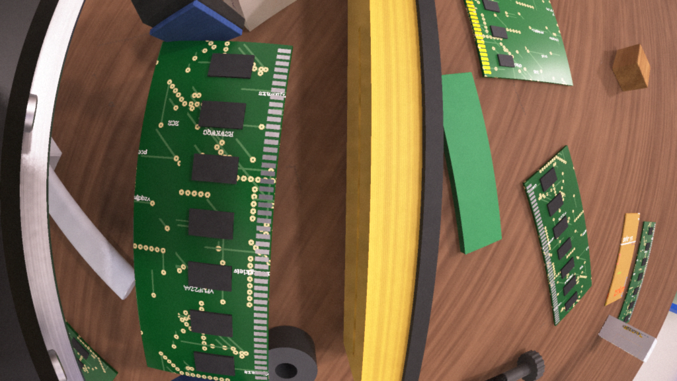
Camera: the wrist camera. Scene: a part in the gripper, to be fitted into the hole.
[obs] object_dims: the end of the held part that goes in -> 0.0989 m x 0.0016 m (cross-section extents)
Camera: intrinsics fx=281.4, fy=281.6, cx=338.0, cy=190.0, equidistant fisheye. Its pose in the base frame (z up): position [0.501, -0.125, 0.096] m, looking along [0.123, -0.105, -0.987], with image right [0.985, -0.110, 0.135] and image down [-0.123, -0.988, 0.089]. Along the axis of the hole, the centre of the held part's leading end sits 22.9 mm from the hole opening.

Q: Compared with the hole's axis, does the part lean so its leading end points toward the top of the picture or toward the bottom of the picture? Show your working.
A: Leading end at x=272, y=226
30 mm back along its center line: x=164, y=215
If it were straight, that would be at x=166, y=224
The difference has a component of 9.2 px toward the top of the picture
At about 3.72 px/mm, that's 9.2 / 3.72 = 2.5 mm
Its tail end leans asin(2.5 / 30) = 5° that way, so its leading end points toward the bottom of the picture
Final answer: down
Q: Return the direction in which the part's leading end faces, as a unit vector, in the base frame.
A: [0.98, -0.21, -0.04]
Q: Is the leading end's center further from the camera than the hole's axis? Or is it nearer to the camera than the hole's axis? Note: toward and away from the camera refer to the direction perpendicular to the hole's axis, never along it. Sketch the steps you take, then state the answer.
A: Leading end at x=272, y=226, hole at x=358, y=202
Gap along the axis ≈ 22.9 mm
Pushed straight in, it lands at x=360, y=225
Its miss has a component of 1.5 px nearer to the camera
Scale that way ≈ 0.78 px/mm
Offset = 1.5 / 0.78 = 1.9 mm
Final answer: nearer
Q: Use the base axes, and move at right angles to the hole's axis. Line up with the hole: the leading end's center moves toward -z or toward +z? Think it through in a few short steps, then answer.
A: Move toward the bottom of the picture ≈ -6.2 mm, along [-0.12, -0.98, 0.17]
Move further from the camera ≈ 2.0 mm, along [-0.02, -0.17, -0.98]
z: -6.2 × 0.17 + 2.0 × -0.98 = -3.0 mm
Final answer: -z
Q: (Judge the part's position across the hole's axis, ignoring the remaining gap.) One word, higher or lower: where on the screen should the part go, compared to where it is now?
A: higher
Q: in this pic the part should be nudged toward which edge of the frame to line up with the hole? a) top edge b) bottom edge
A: a
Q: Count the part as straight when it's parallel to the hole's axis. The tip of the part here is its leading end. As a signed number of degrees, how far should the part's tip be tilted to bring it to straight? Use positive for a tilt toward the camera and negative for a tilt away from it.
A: +3°
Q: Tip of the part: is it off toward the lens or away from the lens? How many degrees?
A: Away from the lens, 3°
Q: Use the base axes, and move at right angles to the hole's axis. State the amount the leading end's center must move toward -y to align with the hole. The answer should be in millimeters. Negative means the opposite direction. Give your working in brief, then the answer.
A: Move toward the bottom of the picture ≈ -6.2 mm, along [-0.12, -0.98, 0.17]
Move further from the camera ≈ 2.0 mm, along [-0.02, -0.17, -0.98]
y: -6.2 × -0.98 + 2.0 × -0.17 = 5.7 mm
Final answer: -5.7
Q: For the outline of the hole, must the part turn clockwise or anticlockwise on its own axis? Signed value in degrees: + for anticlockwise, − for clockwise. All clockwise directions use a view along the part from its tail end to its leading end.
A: -5
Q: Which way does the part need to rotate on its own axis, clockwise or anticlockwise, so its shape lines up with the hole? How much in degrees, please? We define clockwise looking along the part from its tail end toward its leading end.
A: 5 degrees clockwise
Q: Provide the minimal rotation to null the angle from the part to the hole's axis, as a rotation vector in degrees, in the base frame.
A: [0, -2, 5]
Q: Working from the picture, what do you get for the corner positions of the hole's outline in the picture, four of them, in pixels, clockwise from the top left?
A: x=360, y=29, x=354, y=354, x=352, y=349, x=358, y=34
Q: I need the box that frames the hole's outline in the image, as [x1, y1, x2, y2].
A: [352, 29, 360, 354]
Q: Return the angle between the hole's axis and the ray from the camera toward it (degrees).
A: 78
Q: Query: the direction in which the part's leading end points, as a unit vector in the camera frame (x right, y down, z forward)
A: [0.98, 0.09, 0.18]
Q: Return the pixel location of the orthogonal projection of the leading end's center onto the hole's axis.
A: x=273, y=202
